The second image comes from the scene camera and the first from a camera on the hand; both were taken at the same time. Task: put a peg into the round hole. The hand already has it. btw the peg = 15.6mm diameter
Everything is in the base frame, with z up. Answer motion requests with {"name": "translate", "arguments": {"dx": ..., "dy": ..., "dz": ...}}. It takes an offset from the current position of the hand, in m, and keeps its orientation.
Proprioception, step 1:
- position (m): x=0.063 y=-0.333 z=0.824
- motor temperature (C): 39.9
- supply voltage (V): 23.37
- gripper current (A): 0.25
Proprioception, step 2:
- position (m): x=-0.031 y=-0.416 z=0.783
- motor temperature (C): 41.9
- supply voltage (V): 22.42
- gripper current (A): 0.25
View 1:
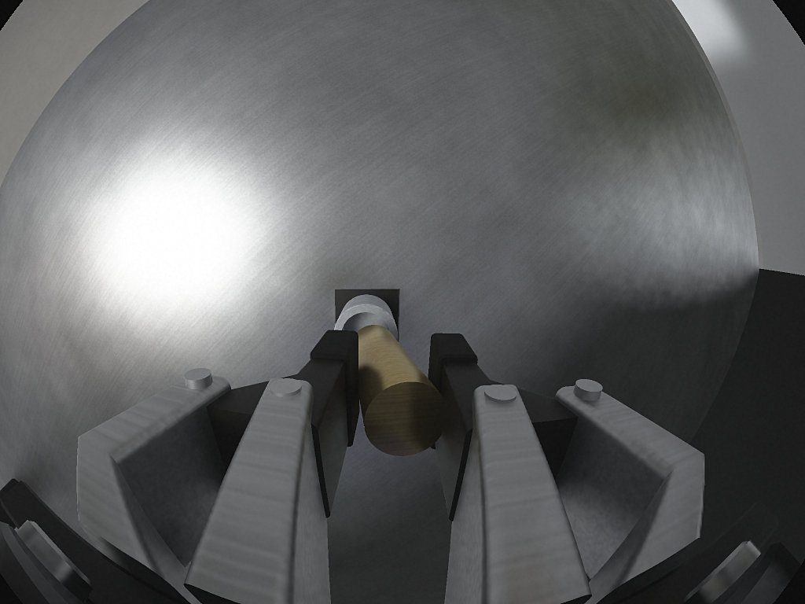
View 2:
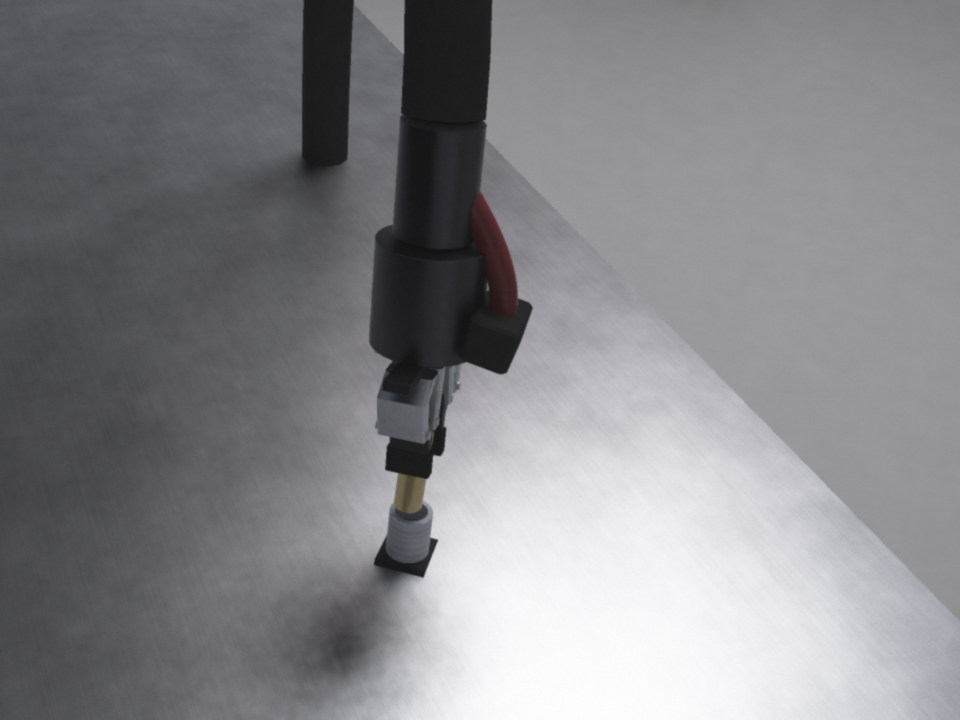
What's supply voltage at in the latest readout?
22.42 V
